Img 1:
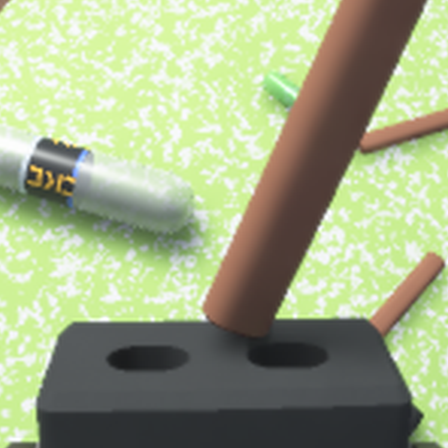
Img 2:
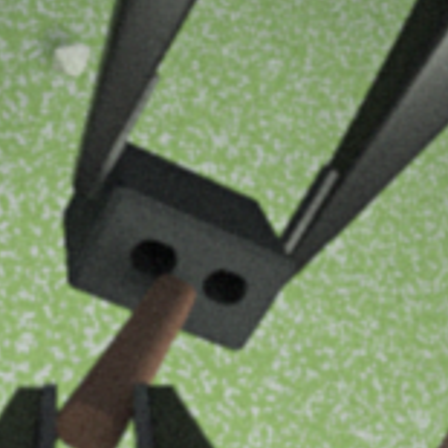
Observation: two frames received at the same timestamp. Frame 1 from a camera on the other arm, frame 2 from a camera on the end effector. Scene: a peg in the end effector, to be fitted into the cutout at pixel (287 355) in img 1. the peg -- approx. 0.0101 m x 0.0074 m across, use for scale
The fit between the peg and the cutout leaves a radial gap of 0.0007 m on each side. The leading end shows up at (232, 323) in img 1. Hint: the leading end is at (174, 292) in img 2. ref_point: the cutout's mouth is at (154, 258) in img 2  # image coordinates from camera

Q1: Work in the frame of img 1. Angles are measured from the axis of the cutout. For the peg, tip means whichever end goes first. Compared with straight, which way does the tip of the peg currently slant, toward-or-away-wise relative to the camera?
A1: Away from the camera
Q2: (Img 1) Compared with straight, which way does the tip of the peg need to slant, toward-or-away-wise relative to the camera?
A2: Toward the camera
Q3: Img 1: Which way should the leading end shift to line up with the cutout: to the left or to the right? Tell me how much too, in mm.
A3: 7.7 mm right
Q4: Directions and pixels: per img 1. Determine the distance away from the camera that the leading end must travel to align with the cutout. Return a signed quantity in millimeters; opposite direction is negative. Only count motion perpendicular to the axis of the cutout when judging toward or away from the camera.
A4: -4.0
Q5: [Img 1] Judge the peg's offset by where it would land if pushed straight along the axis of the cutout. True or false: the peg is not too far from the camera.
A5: False
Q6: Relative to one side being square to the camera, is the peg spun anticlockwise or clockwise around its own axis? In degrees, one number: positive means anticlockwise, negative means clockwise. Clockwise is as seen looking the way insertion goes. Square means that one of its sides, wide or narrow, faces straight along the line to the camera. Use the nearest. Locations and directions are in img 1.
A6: 17.8
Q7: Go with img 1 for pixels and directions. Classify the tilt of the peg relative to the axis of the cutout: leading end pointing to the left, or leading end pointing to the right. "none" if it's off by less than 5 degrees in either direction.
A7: left
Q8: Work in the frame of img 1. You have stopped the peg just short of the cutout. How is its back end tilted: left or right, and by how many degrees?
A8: Right, 22.9°
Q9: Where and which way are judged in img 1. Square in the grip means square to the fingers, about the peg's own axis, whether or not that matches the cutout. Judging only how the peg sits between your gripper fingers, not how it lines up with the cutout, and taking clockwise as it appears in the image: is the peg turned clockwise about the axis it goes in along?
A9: Yes
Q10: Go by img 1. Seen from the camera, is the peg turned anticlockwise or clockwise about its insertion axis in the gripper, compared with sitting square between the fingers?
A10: Clockwise
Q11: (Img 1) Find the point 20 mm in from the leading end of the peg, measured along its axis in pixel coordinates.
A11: (291, 199)
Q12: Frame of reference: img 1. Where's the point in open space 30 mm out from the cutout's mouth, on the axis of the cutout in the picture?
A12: (291, 140)
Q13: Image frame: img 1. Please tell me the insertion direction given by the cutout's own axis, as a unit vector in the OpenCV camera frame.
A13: [0.00, 0.95, 0.32]
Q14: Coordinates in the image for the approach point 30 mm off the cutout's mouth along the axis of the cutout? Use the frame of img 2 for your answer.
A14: (172, 327)
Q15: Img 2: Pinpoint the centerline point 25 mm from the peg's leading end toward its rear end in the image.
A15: (155, 321)
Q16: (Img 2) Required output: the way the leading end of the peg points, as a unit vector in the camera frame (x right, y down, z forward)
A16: [0.25, -0.18, 0.95]
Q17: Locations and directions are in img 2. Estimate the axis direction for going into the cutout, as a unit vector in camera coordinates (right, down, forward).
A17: [-0.05, -0.44, 0.89]
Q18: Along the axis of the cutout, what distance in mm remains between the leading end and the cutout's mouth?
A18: 3.2 mm
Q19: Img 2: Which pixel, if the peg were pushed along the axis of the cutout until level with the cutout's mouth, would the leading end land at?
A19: (172, 285)
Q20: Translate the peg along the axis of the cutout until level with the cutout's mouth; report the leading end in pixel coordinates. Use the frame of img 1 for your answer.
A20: (232, 343)
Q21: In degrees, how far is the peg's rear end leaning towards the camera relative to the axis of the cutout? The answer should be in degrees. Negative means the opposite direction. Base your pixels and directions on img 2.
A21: 19.9
